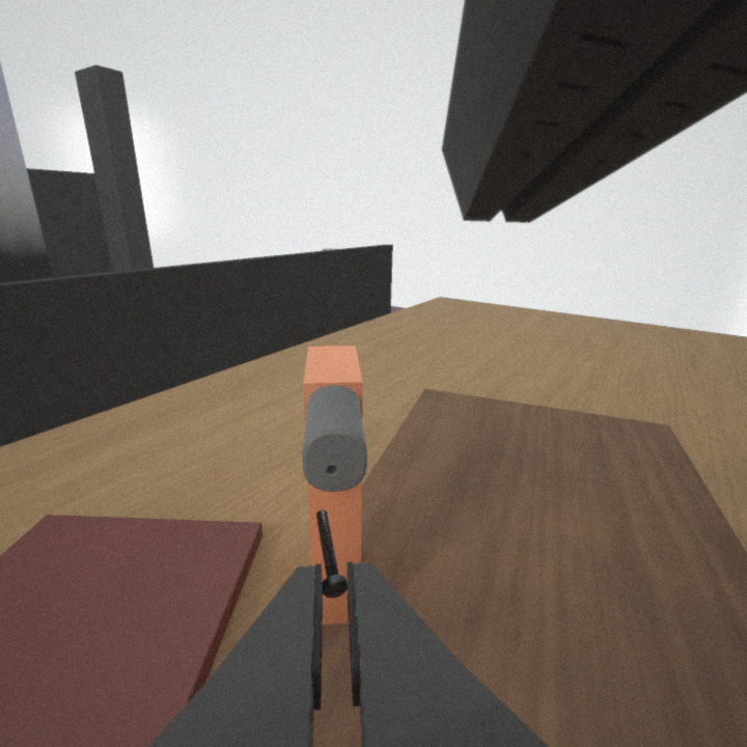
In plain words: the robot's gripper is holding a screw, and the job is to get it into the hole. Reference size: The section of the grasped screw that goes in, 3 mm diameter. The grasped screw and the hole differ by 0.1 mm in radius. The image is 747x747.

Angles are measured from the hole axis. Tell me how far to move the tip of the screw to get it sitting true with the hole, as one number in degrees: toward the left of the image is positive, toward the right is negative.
-8.6°

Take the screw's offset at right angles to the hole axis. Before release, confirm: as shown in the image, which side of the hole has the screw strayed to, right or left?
Left

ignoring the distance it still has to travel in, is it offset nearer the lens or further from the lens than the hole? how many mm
nearer the lens, 4 mm

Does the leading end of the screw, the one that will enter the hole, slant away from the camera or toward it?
toward
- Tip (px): (321,513)
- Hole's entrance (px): (332,470)
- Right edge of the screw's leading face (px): (327,512)
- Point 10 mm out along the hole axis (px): (332,489)
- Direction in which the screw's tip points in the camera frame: [-0.24, -0.50, 0.83]
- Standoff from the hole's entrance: 27 mm
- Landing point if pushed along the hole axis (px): (322,459)
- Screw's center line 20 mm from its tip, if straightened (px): (320,571)
